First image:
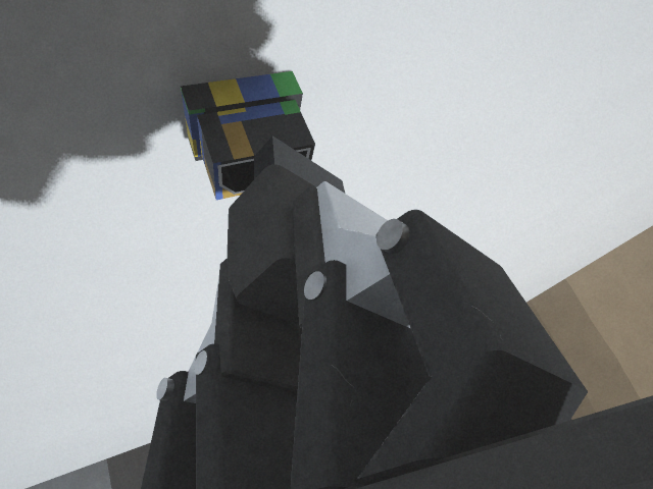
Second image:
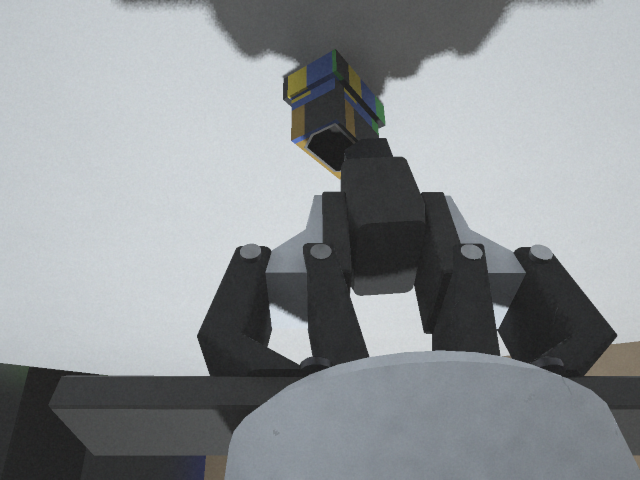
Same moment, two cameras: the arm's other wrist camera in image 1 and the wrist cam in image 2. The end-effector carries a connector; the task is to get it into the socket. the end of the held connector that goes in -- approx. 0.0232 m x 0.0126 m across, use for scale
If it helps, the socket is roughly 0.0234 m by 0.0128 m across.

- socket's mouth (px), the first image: (264, 172)
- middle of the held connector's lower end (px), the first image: (293, 174)
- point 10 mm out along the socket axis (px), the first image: (276, 202)
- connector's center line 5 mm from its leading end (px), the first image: (295, 186)
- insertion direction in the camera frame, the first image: [-0.36, -0.85, 0.38]
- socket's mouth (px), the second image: (338, 152)
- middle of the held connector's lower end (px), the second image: (363, 170)
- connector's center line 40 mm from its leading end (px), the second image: (387, 259)
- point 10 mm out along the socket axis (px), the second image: (339, 178)
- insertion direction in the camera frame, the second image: [-0.02, -0.91, 0.42]
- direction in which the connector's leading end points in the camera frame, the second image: [-0.08, -0.68, 0.73]
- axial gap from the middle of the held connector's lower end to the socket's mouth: 6.2 mm
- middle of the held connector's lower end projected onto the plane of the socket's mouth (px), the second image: (362, 154)
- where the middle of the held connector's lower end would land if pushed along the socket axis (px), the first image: (286, 156)
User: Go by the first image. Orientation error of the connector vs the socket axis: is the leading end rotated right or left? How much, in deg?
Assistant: right, 10.5°
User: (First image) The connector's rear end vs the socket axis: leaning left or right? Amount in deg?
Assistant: left, 10.5°
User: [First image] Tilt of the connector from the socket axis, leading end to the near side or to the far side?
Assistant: far side
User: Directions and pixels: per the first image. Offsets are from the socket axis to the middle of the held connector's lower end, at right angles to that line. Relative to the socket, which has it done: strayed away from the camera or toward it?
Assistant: toward
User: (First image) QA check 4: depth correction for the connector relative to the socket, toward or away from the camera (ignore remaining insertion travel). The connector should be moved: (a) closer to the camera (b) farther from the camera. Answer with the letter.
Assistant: b
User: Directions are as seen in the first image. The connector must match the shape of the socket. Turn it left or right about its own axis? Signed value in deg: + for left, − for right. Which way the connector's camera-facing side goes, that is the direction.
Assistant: +35.9
